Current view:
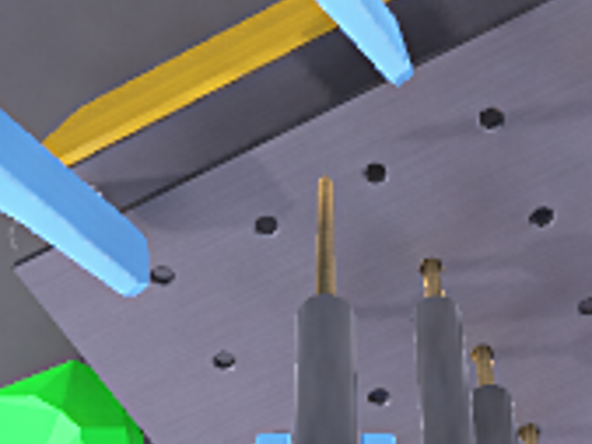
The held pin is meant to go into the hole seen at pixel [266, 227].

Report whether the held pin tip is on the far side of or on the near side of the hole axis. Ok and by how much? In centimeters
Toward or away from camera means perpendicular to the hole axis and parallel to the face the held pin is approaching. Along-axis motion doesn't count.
near side, 1.2 cm
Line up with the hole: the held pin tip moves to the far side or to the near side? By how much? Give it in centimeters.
far side, 1.2 cm
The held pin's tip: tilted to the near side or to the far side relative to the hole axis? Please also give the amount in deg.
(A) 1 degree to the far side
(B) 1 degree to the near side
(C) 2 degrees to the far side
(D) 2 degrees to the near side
C
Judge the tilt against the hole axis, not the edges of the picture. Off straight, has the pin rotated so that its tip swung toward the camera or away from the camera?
Away from the camera
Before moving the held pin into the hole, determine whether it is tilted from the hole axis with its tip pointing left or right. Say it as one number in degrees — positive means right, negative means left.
0
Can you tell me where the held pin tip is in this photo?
(325, 174)
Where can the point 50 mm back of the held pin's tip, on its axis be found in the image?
(325, 397)
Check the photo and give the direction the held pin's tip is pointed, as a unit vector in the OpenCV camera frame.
[0.00, -0.60, 0.80]
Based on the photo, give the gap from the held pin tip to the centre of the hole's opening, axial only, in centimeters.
0.7 cm
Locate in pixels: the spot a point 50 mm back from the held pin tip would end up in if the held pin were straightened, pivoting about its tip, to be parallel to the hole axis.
(325, 413)
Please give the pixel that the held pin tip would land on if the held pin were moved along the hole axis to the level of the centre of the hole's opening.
(325, 148)
